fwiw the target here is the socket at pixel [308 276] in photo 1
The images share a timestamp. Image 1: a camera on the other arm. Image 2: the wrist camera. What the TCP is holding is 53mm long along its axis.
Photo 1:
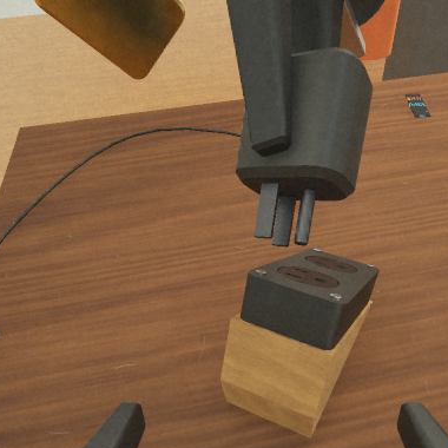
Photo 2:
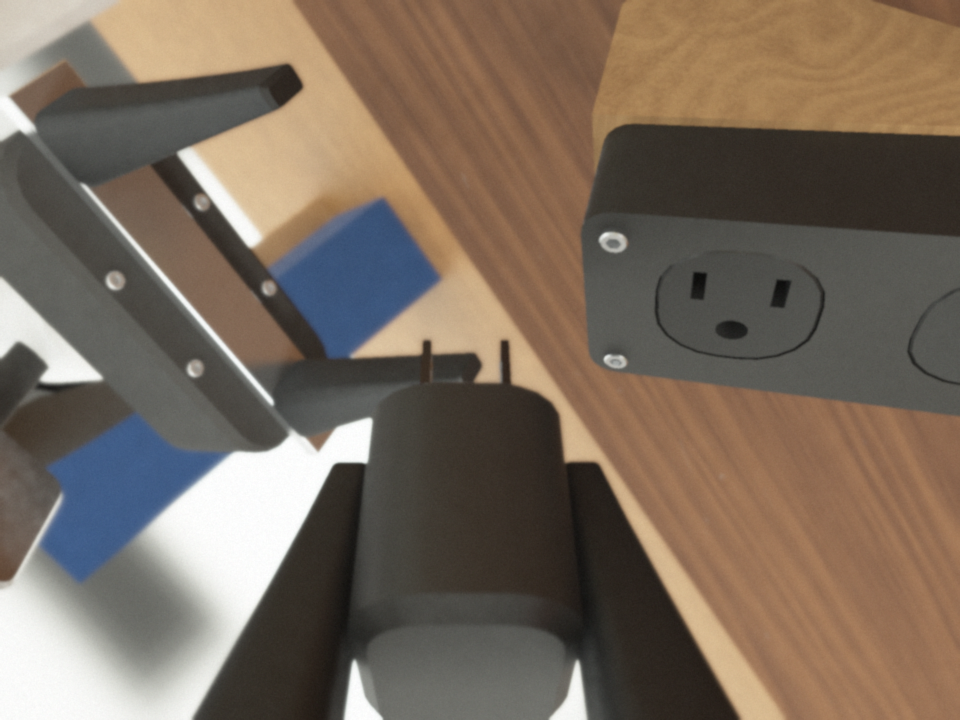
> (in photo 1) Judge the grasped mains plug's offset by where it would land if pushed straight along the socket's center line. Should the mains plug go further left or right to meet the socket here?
right
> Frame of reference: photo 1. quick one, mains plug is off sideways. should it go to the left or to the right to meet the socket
to the right
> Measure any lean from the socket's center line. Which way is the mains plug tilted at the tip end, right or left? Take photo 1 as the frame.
Right
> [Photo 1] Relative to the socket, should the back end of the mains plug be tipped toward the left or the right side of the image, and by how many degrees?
Toward the right side, 4 degrees
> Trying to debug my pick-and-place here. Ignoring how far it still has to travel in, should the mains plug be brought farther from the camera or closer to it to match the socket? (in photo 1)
Farther
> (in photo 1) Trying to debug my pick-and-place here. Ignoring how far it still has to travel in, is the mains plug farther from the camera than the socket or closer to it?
Closer
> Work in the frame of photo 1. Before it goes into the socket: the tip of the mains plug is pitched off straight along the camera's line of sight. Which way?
Toward the lens
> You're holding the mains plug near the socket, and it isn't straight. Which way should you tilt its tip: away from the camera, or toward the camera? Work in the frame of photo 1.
away
